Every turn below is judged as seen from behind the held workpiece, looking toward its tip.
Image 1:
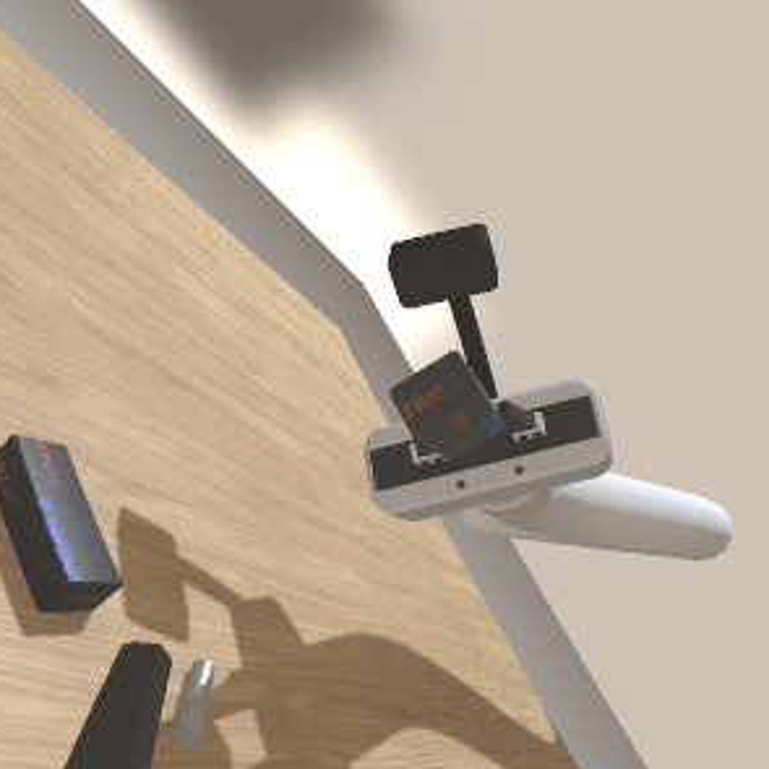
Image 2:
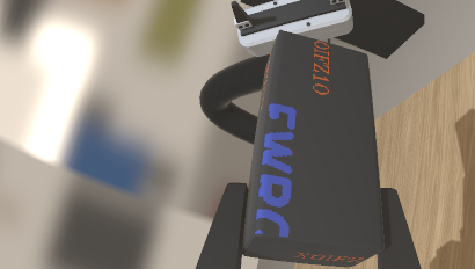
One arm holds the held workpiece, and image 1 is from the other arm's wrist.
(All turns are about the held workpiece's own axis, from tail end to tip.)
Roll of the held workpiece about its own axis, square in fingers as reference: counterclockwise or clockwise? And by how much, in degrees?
17° clockwise
